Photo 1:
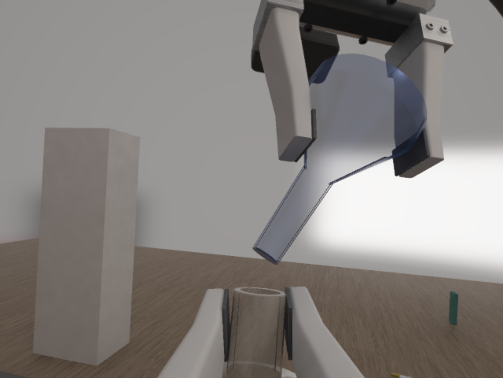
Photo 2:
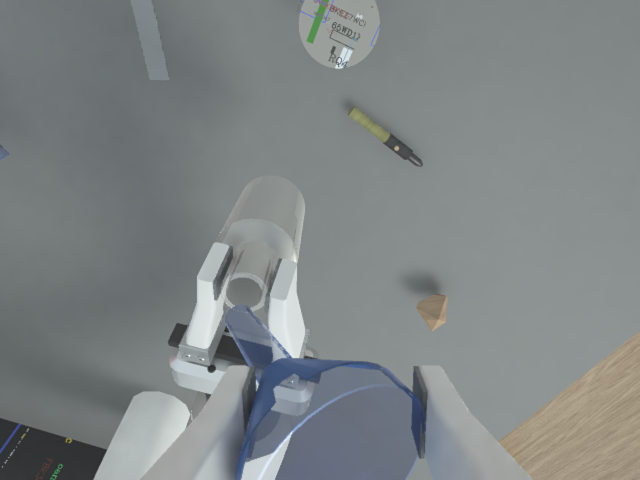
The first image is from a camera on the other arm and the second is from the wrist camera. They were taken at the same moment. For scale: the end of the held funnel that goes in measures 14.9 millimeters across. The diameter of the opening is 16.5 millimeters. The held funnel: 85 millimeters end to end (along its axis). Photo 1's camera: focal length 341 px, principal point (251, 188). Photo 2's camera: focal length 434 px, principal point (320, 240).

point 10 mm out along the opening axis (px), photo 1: (262, 265)

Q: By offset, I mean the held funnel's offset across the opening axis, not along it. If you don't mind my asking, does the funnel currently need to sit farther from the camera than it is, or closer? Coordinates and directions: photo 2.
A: closer

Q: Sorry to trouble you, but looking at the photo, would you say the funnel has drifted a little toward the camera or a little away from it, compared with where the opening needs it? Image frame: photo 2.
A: away
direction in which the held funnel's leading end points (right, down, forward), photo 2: [-0.49, -0.34, 0.80]

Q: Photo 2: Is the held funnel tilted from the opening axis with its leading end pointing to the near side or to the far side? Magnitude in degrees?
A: 13.7 degrees to the far side

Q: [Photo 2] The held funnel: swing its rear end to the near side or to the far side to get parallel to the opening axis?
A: far side
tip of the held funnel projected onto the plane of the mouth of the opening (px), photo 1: (261, 292)

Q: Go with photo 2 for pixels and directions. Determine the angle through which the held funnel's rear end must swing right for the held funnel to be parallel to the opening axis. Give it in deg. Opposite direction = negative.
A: -27.6

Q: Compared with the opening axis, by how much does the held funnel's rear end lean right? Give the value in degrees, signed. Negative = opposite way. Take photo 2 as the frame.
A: 27.6
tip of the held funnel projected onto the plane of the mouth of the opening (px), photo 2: (244, 298)

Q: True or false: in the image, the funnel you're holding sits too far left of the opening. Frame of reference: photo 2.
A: False

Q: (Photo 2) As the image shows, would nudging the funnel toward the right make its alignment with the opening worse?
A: Yes
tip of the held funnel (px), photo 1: (264, 256)
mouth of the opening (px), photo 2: (244, 293)
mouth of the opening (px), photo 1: (260, 291)
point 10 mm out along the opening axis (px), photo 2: (239, 305)
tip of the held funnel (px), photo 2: (238, 317)
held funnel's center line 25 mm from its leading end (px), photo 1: (297, 206)
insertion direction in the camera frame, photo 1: [-0.09, 0.98, -0.15]

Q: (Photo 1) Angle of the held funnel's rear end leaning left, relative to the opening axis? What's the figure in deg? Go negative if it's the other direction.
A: -28.8
